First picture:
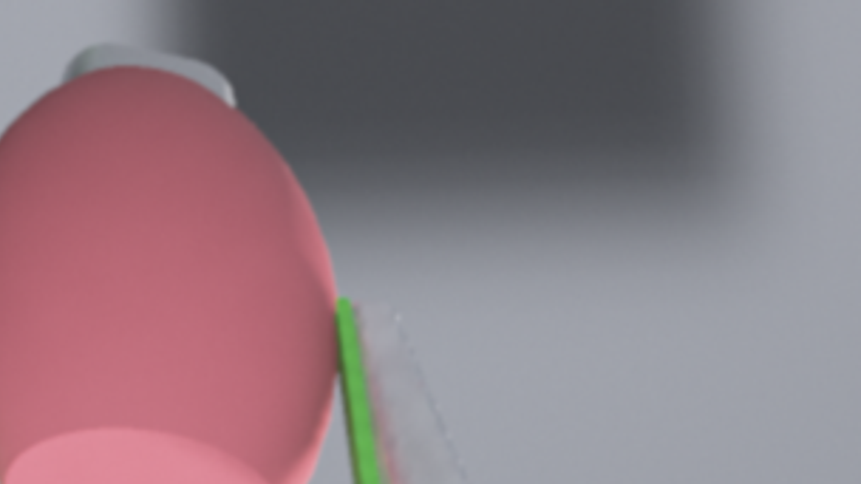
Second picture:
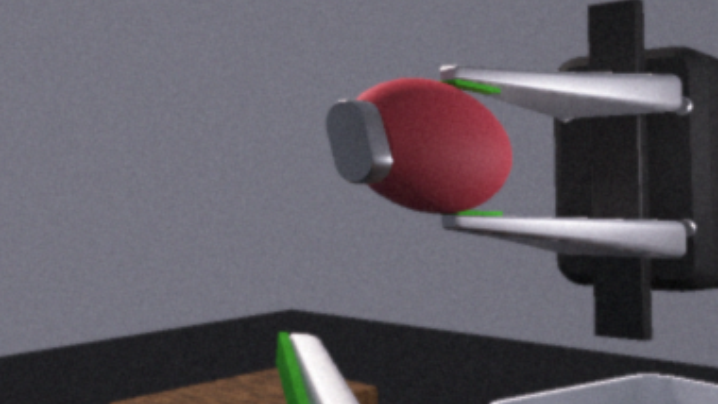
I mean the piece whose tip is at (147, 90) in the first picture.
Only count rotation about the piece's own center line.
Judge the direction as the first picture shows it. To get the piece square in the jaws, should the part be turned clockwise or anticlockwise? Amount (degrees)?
15° anticlockwise
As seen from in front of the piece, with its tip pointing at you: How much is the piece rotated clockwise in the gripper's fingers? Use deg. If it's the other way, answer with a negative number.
-15
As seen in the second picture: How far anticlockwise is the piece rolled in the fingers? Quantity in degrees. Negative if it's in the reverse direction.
15
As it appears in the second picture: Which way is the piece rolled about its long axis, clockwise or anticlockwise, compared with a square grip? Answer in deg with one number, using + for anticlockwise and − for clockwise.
15
